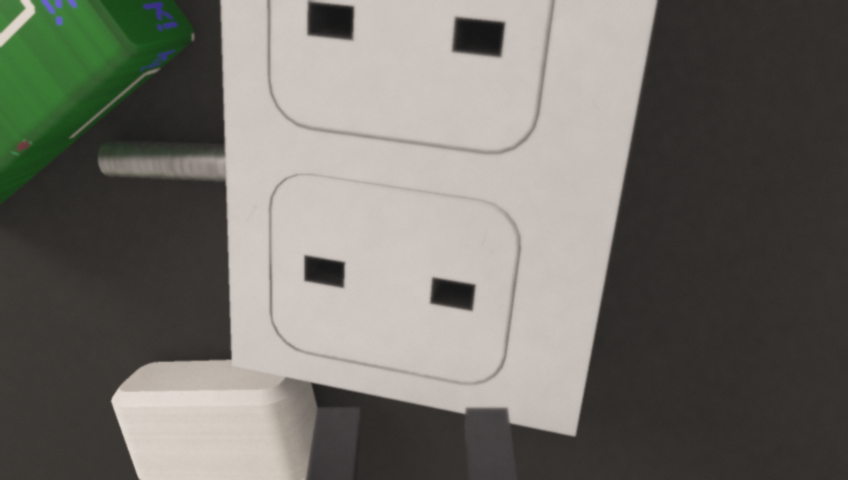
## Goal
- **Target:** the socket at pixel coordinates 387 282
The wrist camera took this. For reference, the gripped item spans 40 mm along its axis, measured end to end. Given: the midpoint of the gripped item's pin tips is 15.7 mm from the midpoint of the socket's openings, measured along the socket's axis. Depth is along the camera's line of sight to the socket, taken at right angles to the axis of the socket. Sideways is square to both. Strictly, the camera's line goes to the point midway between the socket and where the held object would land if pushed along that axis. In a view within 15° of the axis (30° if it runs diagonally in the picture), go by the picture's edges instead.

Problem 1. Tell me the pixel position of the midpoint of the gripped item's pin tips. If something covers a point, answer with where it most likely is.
(412, 414)

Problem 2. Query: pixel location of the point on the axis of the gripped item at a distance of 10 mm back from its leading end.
(411, 468)

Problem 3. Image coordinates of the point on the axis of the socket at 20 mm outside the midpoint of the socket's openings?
(347, 341)

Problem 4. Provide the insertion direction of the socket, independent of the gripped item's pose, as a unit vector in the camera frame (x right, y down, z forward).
[0.23, -0.37, 0.90]

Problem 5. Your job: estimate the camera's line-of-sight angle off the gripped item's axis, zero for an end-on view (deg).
47.0°

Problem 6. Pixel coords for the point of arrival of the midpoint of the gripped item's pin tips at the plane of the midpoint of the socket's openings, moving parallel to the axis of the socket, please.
(435, 361)

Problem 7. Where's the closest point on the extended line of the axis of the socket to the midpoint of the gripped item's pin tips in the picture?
(357, 327)

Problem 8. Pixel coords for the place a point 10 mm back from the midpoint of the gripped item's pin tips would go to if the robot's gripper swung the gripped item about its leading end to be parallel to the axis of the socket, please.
(394, 456)

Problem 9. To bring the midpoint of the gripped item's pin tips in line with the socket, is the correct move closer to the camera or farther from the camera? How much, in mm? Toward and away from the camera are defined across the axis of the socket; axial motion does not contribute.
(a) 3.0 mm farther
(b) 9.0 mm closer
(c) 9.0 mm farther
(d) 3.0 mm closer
b

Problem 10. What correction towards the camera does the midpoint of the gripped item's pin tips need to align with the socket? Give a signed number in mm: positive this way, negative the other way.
9.0

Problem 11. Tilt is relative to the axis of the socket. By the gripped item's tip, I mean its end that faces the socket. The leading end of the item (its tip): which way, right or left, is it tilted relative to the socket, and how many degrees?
Left, 17.1°

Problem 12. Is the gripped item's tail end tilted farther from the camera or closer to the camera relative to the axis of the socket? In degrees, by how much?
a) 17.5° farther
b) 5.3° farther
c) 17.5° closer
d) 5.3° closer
b

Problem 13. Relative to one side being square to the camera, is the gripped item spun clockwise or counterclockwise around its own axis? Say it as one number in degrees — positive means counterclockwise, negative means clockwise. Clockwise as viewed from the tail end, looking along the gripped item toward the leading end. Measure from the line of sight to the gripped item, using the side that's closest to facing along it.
1.1

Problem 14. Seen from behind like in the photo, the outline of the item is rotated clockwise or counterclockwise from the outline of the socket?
counterclockwise
